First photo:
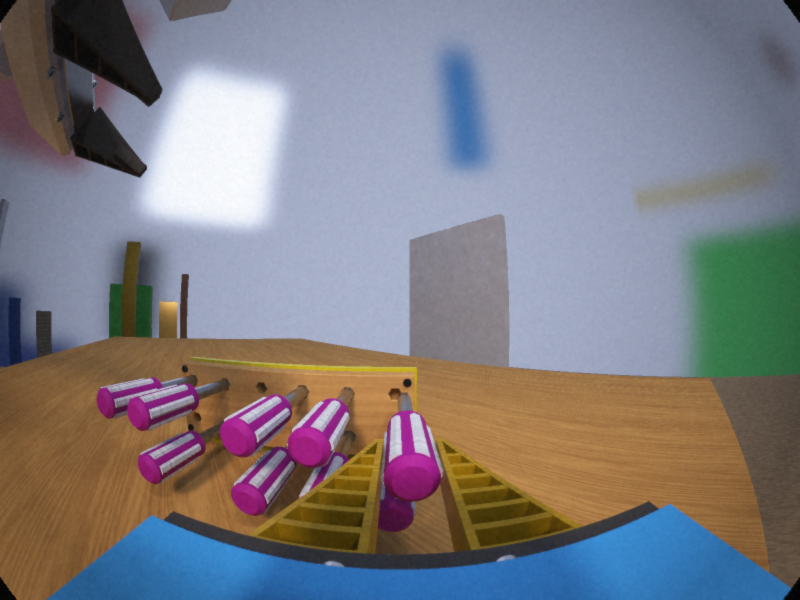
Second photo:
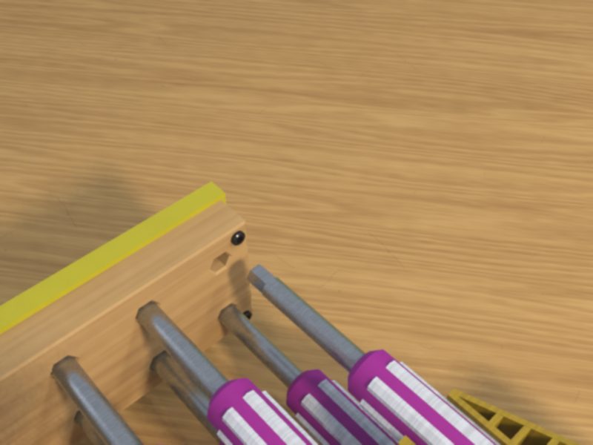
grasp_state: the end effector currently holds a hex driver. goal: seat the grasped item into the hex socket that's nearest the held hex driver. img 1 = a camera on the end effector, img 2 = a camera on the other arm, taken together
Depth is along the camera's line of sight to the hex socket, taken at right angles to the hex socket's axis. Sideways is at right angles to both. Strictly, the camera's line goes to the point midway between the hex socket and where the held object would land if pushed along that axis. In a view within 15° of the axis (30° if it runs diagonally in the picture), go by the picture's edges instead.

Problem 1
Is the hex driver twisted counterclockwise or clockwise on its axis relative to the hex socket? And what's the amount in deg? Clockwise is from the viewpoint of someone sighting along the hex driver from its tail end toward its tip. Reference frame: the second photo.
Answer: 0.0°
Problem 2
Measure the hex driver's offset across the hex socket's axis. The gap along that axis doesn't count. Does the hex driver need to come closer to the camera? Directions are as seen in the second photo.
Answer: Yes.
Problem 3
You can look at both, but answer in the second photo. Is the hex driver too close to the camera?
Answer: No.
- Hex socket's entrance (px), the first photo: (395, 394)
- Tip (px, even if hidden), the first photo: (403, 397)
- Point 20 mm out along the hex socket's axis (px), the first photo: (394, 401)
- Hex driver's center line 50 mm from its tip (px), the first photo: (406, 420)
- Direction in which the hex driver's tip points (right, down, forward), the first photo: [-0.01, 0.06, 1.00]
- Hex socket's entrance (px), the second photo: (220, 263)
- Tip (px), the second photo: (254, 272)
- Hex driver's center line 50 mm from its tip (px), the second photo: (341, 349)
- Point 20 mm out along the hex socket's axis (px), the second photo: (251, 292)
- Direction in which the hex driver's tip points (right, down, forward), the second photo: [-0.69, -0.54, 0.49]
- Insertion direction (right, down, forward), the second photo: [-0.68, -0.54, 0.50]
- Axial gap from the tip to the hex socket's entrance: 14 mm
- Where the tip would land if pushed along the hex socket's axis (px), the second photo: (232, 253)
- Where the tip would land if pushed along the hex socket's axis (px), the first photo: (403, 392)
